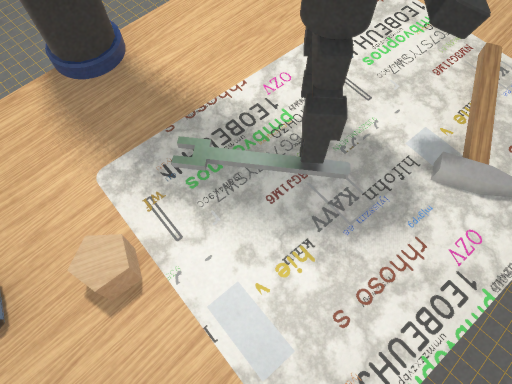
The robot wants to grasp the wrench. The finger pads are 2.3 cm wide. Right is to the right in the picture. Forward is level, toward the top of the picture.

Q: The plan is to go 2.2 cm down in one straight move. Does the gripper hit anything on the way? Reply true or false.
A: true
